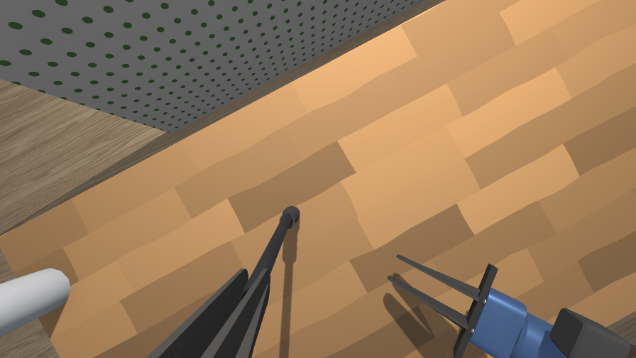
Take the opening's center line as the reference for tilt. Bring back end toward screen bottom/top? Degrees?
Toward screen top, 6°

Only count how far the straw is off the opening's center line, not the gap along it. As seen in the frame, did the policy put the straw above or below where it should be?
Above

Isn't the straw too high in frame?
Yes
